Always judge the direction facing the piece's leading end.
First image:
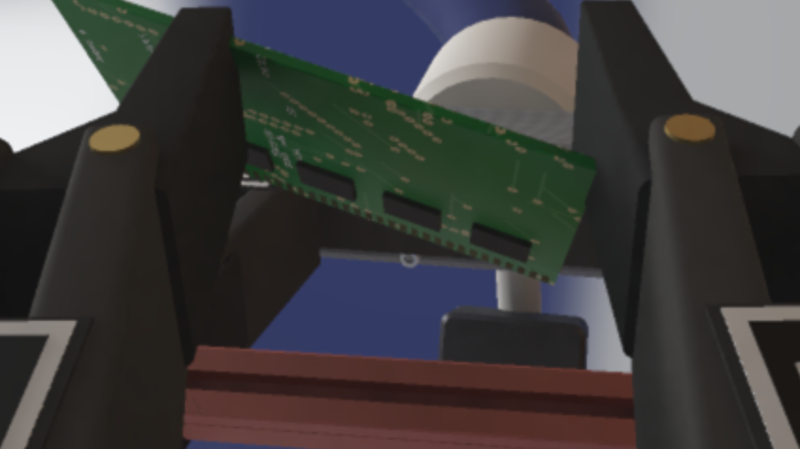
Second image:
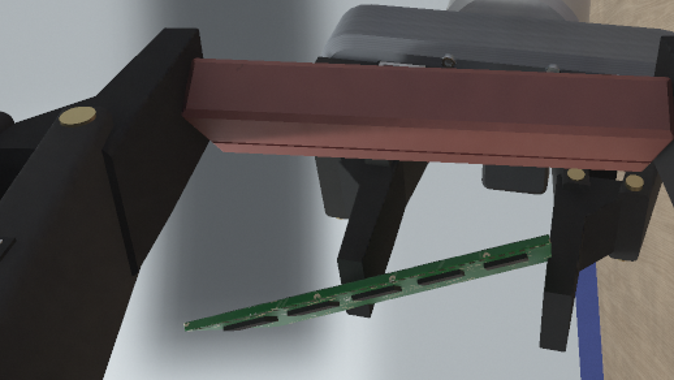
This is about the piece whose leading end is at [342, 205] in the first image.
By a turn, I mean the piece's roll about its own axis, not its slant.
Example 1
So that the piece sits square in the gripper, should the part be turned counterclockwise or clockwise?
clockwise
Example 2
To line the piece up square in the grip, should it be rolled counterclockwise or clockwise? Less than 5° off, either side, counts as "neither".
clockwise
